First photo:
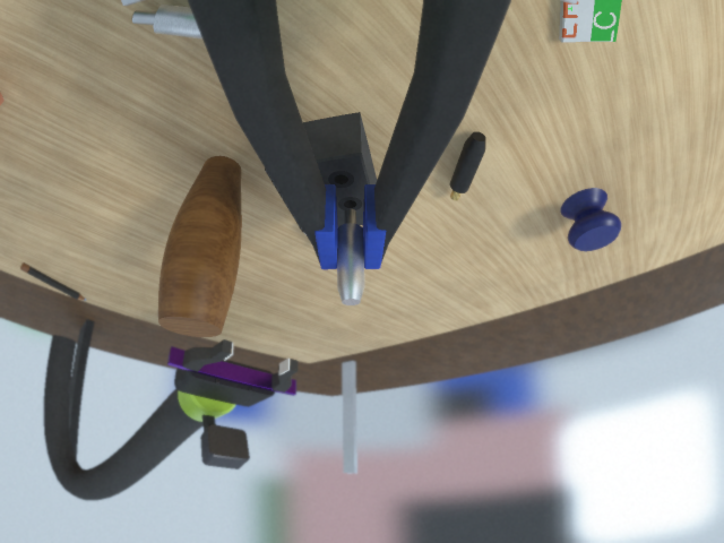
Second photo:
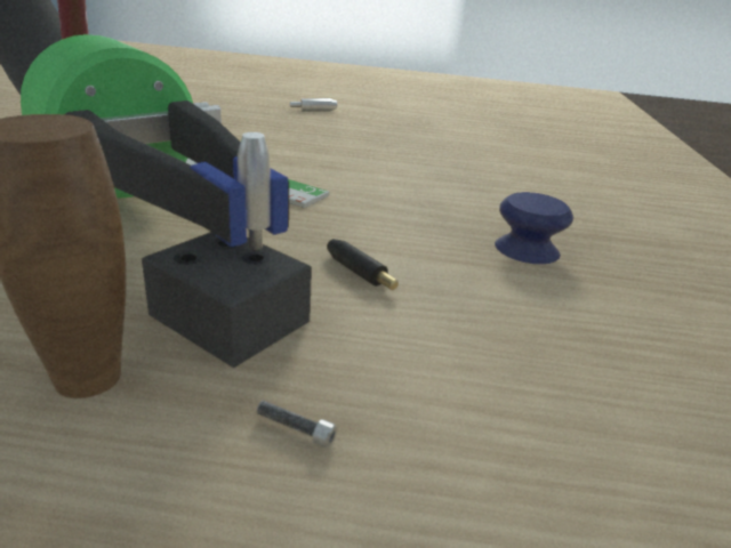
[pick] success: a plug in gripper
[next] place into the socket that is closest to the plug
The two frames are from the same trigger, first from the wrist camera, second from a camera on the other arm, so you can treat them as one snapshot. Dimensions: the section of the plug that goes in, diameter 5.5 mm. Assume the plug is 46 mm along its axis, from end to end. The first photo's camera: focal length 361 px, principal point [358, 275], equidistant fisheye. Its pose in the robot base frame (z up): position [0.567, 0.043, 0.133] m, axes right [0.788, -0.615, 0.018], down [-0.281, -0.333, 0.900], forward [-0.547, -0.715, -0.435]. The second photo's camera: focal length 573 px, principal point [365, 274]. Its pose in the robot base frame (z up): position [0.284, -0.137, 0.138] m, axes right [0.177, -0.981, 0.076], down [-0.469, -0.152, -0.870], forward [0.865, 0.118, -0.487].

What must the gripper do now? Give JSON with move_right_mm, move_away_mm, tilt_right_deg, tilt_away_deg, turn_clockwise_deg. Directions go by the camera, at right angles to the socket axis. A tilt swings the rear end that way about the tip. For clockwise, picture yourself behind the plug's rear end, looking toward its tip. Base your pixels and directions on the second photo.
{"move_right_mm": 0.1, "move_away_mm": -0.2, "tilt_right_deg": 0, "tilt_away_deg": 0, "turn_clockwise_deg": 0}
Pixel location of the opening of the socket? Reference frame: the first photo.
[350, 204]
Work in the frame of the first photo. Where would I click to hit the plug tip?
[350, 210]
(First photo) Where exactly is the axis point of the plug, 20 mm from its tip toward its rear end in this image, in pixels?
[350, 247]
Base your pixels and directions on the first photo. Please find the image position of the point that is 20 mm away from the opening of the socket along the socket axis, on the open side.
[350, 239]
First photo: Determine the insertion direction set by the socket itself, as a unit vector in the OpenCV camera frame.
[-0.02, -0.90, 0.44]
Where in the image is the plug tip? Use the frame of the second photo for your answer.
[255, 248]
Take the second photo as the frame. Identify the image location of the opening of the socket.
[256, 257]
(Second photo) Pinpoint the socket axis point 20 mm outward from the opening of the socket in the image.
[255, 212]
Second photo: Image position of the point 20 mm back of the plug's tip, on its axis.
[254, 202]
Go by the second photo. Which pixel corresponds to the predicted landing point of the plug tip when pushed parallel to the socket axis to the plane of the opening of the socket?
[255, 257]
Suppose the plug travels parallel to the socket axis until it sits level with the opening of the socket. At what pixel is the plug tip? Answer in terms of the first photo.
[350, 203]
